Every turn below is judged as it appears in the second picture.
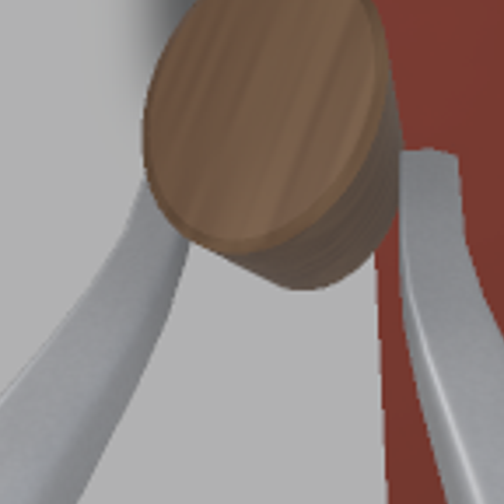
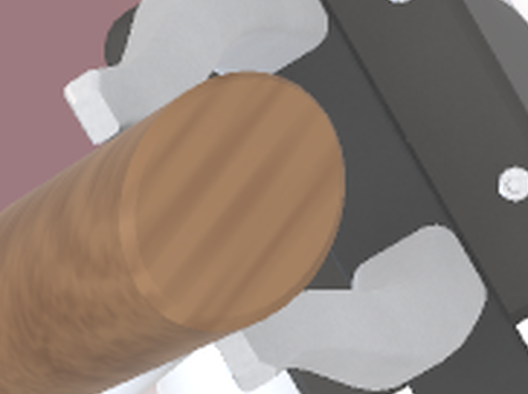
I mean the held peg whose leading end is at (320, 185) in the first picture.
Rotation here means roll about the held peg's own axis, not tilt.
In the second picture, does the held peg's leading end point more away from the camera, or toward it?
toward

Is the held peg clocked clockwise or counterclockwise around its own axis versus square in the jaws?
counterclockwise

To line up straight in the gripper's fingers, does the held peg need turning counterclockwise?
no
